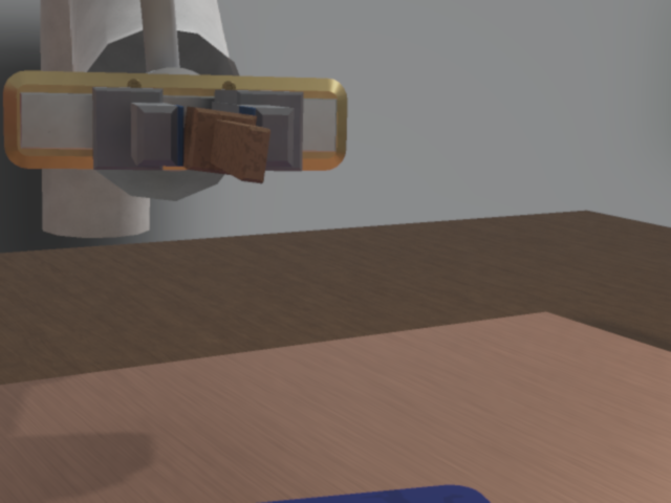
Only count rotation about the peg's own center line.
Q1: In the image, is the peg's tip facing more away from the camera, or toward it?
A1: Toward
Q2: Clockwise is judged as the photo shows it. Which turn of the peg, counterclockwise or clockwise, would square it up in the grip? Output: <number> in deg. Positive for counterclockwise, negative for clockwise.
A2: 7
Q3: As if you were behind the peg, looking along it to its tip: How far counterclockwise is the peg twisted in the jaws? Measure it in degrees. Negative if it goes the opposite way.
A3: 7
